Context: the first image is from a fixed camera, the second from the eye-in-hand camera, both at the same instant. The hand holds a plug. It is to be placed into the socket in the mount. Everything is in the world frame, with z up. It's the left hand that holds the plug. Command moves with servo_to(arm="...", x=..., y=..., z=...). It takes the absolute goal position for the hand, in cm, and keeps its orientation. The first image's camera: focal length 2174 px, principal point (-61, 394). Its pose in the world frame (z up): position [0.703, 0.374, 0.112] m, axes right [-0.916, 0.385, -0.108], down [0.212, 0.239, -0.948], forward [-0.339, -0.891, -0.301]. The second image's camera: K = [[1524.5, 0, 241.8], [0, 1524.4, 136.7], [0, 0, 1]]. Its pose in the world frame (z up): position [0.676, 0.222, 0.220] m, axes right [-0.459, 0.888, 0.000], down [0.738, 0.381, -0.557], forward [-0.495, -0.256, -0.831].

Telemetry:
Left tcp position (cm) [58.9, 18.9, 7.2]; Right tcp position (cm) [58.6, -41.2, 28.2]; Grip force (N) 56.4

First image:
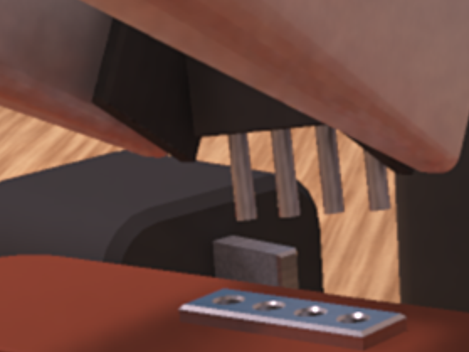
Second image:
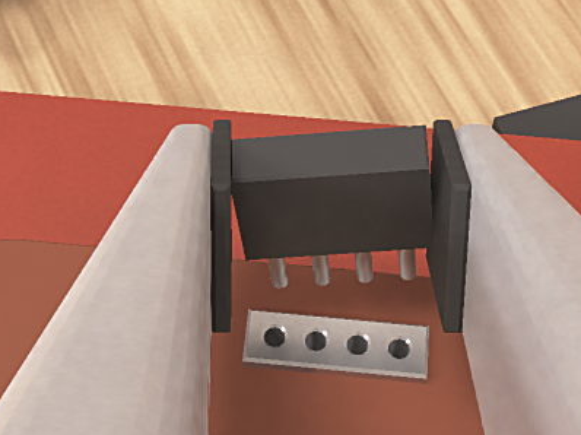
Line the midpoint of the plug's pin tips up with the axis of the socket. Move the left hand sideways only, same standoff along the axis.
servo_to(arm="left", x=59.3, y=19.0, z=7.2)
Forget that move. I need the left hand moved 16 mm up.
servo_to(arm="left", x=58.9, y=18.9, z=8.8)
